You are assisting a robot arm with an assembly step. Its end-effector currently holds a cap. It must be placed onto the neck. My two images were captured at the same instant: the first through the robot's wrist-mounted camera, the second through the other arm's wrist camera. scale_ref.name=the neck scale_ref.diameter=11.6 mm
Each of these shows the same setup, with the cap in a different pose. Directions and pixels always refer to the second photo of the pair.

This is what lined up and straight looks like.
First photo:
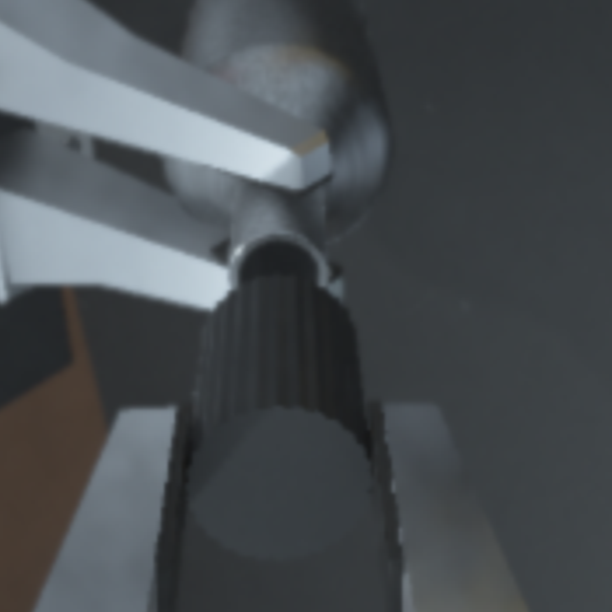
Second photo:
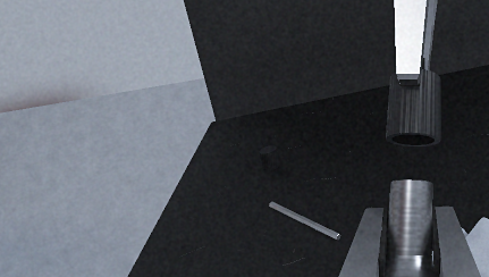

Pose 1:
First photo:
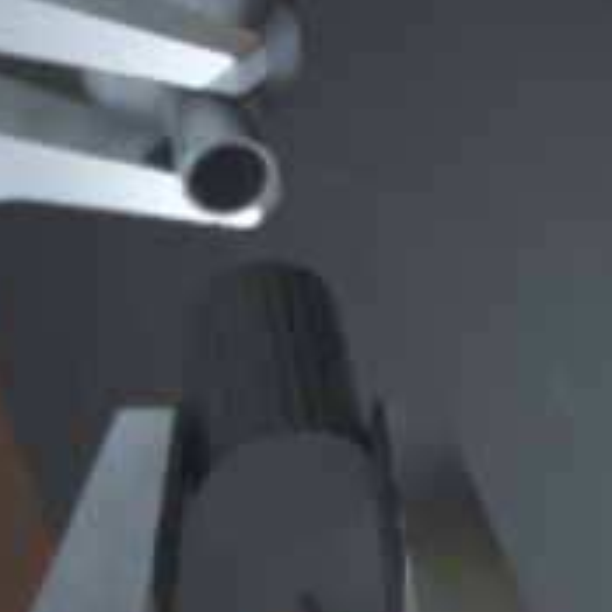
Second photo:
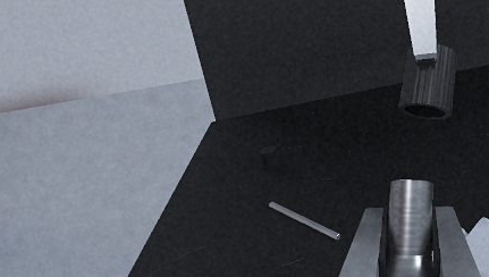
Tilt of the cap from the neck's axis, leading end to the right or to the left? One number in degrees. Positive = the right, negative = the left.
-6

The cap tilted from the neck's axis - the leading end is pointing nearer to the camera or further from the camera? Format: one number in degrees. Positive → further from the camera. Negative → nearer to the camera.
3
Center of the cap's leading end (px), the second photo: x=424, y=111
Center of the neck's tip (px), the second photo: x=411, y=182

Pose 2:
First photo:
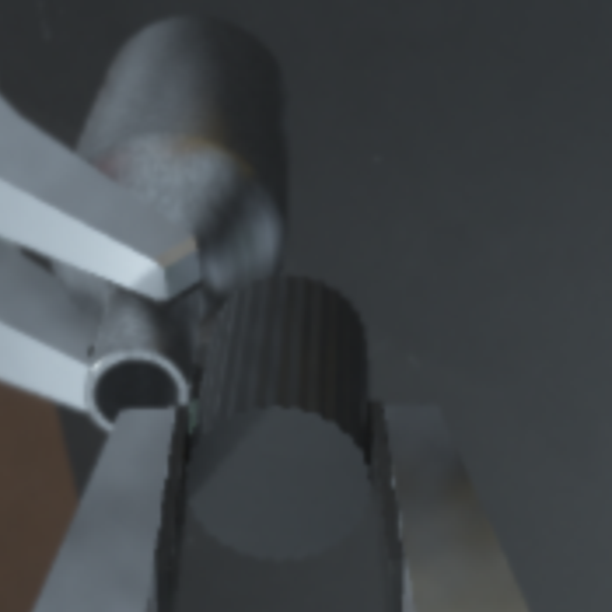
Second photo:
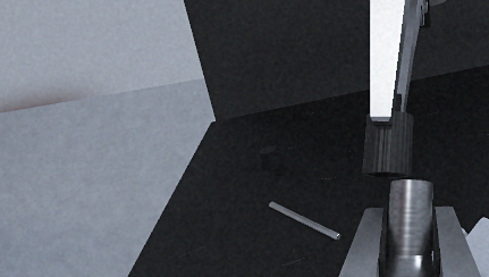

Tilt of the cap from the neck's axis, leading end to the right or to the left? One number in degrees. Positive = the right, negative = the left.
0

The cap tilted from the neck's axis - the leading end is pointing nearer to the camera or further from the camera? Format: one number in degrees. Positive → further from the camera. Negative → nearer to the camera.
3
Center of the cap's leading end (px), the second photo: x=386, y=174
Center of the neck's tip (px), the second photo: x=411, y=182

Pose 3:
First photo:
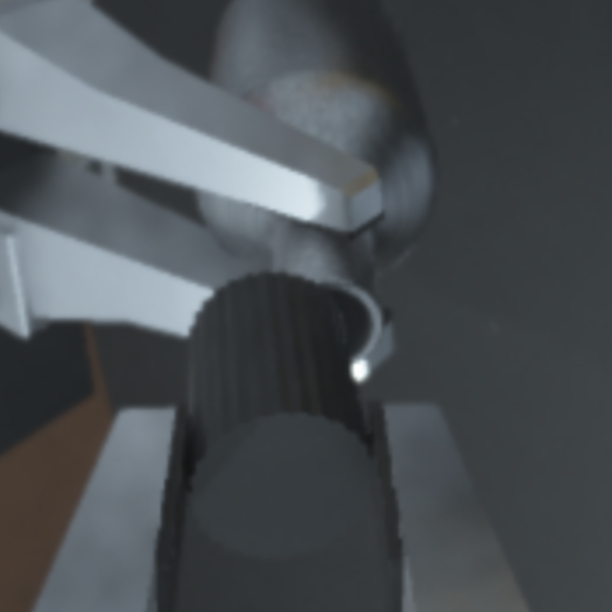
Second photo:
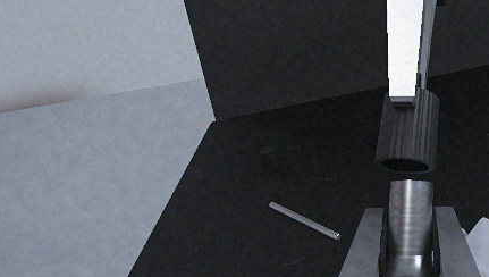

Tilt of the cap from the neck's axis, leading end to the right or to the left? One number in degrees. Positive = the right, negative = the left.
-3

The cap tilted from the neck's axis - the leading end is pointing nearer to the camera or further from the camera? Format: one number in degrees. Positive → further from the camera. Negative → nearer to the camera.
-4
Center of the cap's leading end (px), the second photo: x=405, y=165
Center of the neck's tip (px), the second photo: x=411, y=182

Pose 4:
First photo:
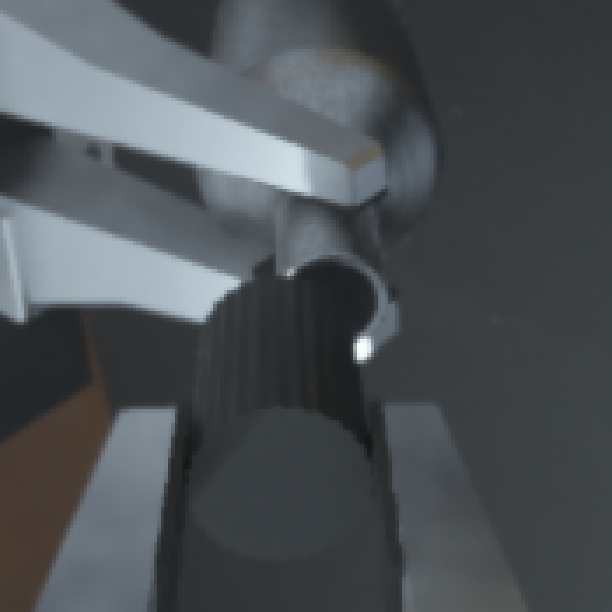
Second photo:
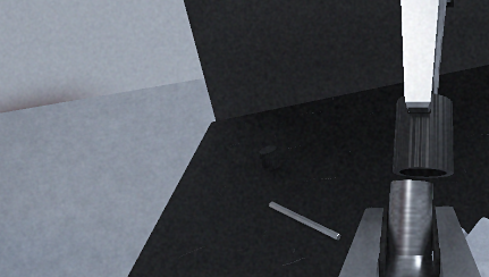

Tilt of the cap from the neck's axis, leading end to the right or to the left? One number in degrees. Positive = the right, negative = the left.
0

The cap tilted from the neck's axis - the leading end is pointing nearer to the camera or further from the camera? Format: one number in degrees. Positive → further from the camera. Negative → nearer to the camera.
0
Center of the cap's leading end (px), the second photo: x=423, y=172
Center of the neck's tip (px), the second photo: x=411, y=182
